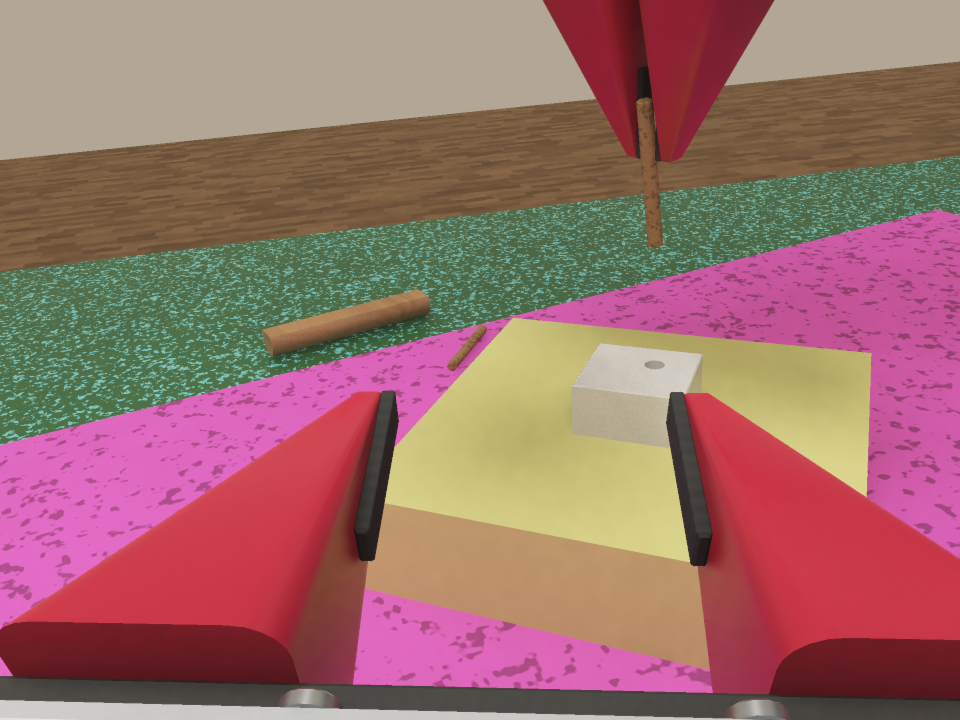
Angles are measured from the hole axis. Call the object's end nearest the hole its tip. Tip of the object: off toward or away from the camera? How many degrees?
Away, 7°
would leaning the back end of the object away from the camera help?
yes
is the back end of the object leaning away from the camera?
no
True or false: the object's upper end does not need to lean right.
false
